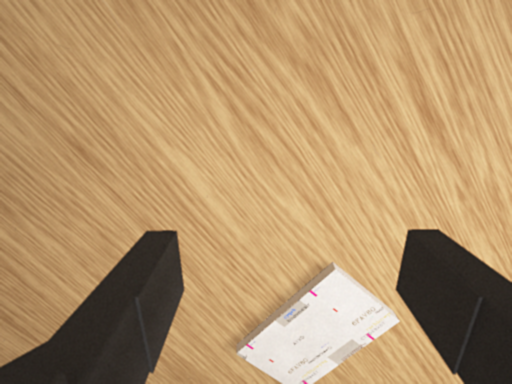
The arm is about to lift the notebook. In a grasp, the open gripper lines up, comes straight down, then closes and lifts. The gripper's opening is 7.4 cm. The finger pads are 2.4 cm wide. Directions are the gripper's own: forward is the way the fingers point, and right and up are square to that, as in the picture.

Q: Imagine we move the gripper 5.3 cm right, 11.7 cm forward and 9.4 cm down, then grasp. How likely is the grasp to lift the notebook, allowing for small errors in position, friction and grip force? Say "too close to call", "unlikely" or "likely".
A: unlikely

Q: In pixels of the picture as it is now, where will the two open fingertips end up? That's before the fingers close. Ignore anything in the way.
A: (291, 273) and (378, 273)

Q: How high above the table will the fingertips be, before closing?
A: 0.9 cm
